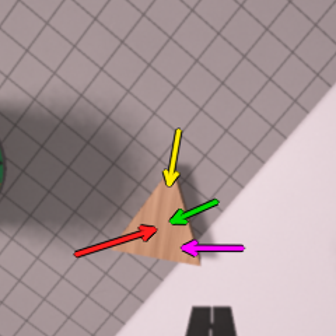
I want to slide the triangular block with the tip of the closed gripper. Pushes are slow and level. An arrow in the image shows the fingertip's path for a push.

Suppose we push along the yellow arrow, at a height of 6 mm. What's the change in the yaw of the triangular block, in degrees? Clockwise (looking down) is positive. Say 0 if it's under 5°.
0
